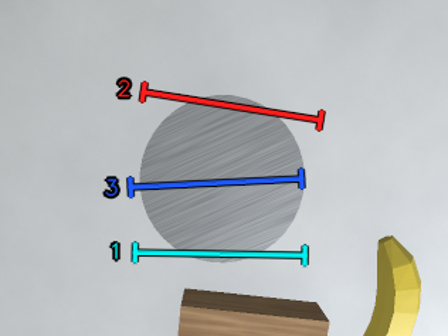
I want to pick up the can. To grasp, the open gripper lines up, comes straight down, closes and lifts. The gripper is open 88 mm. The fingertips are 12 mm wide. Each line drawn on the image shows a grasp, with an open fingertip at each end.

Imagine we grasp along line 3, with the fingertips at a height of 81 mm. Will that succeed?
Yes.
